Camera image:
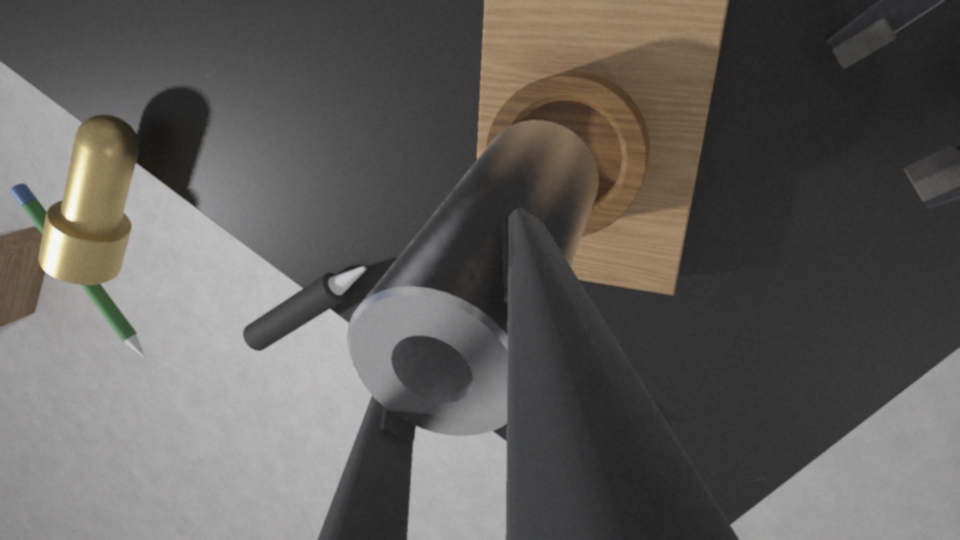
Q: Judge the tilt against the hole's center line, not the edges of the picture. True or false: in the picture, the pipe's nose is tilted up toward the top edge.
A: True
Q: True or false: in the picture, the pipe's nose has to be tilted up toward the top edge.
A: False
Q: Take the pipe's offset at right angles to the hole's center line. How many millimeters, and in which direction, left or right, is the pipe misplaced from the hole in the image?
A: 1.7 mm, left
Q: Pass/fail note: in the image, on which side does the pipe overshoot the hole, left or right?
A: Left
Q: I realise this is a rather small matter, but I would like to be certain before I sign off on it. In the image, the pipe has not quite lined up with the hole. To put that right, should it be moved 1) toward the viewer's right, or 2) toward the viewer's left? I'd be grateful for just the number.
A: 1
